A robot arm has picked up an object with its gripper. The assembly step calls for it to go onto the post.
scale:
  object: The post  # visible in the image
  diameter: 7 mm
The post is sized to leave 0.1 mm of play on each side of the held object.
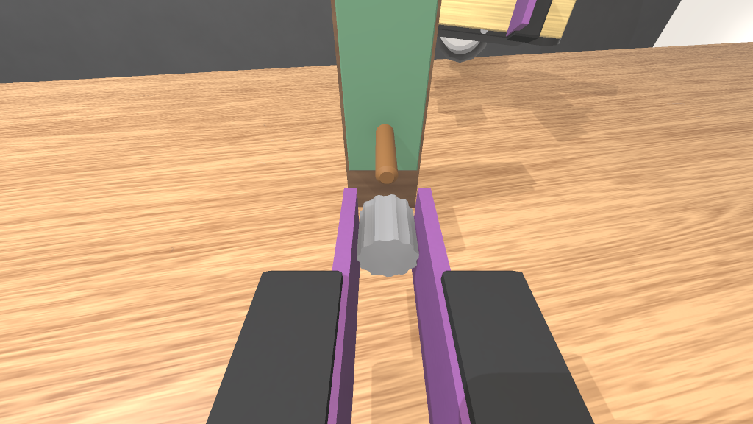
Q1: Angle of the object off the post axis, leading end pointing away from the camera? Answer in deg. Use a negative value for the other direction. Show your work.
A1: If it were straight, the object would be seen about 44° from end-on
It's seen about 44° from end-on
Its back end leans 44 - 44 = 0°
=> 0
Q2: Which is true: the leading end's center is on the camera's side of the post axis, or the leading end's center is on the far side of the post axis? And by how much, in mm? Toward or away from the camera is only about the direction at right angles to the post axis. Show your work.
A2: Leading end at (386, 214), post at (386, 177)
Gap along the axis ≈ 11.8 mm
Pushed straight on, it lands at (385, 188)
Its miss has a component of 10.6 px away from the camera
Scale that way ≈ 2.62 px/mm
Offset = 10.6 / 2.62 = 4.0 mm
=> 4.0 mm to the far side
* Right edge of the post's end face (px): (394, 177)
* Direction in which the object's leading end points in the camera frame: [0.00, -0.69, 0.72]
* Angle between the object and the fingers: 1°
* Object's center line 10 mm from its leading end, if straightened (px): (387, 241)
